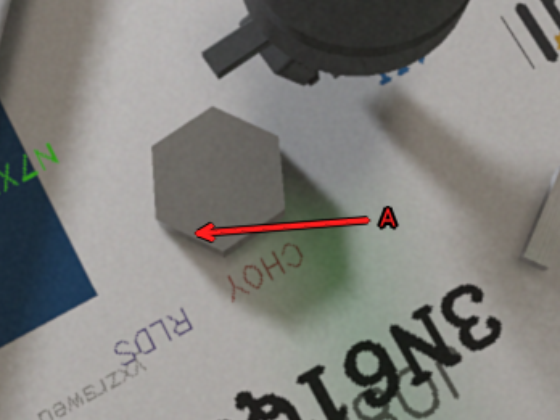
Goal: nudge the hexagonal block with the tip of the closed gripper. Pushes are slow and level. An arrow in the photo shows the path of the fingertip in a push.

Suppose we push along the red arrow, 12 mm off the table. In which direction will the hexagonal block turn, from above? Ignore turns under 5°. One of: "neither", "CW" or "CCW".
CW
